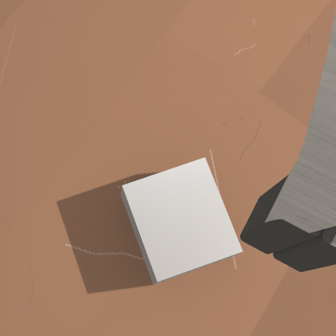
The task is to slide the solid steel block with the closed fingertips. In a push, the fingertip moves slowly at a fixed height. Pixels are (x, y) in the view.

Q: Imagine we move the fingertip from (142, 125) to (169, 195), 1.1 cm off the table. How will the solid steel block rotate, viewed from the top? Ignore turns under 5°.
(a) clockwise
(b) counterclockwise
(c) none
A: c
